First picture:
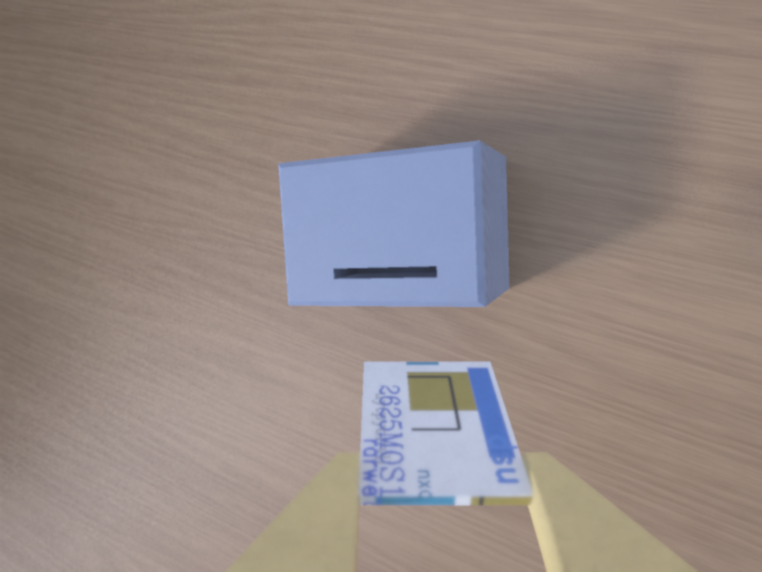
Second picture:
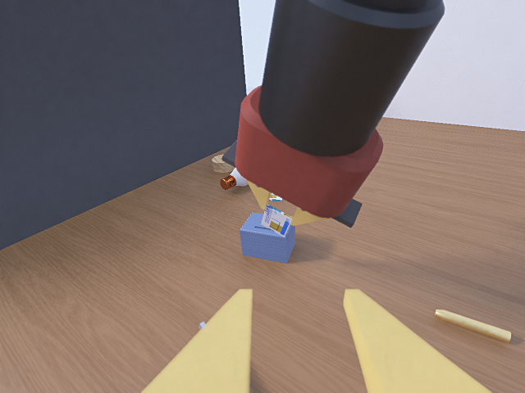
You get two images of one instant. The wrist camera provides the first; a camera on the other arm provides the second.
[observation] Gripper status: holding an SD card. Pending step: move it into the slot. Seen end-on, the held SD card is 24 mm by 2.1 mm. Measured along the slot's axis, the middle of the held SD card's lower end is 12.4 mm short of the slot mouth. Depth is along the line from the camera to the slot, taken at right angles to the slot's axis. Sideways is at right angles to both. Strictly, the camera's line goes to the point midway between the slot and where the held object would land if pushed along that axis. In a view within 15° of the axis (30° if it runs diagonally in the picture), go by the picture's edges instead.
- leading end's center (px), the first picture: (426, 365)
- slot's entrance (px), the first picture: (383, 272)
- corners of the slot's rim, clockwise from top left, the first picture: (333, 268), (436, 266), (437, 277), (333, 279)
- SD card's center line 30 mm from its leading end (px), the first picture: (444, 489)
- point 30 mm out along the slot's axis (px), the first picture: (316, 289)
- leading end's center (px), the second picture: (273, 229)
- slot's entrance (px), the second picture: (266, 228)
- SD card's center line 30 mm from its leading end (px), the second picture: (279, 212)
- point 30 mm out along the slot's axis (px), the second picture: (264, 202)
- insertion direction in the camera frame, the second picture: [0.06, 0.88, 0.48]
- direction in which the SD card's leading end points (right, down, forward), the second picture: [-0.14, 0.56, 0.82]
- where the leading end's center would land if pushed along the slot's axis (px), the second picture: (273, 241)
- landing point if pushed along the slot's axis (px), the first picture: (444, 350)
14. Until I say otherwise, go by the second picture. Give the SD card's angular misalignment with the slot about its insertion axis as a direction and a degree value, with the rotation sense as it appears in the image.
clockwise 7 deg
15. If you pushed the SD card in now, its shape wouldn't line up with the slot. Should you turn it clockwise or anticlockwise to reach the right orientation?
Turn it anticlockwise.
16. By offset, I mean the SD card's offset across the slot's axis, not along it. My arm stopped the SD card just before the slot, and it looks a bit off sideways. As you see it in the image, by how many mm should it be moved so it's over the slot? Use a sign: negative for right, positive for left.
+6.1 mm
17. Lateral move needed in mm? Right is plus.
-6.1 mm
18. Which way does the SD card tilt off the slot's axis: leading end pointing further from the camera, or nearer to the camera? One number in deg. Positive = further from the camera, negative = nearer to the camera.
27
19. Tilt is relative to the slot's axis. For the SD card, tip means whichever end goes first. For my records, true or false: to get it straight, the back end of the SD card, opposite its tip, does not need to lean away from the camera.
False
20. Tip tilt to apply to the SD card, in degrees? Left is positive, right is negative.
-11°
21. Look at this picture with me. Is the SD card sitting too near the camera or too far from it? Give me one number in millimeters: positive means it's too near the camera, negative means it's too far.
+20.5 mm
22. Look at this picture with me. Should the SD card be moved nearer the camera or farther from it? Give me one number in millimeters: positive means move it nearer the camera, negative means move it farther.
-20.5 mm
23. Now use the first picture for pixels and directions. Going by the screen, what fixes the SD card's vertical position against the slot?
Bring it higher
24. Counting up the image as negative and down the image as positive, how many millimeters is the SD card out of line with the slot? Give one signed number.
+20.8 mm
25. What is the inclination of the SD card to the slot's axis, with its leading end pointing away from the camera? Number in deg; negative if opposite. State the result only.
10
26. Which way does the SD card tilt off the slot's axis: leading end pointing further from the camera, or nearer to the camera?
further
